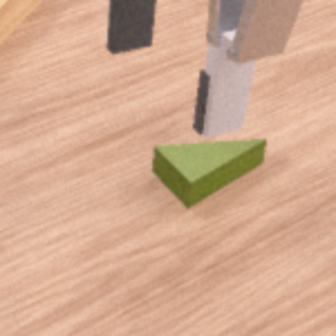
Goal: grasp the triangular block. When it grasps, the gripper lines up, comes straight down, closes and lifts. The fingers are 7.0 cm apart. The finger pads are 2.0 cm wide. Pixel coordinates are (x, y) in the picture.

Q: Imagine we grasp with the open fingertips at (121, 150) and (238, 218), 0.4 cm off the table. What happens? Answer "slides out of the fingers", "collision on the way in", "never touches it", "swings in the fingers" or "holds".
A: holds
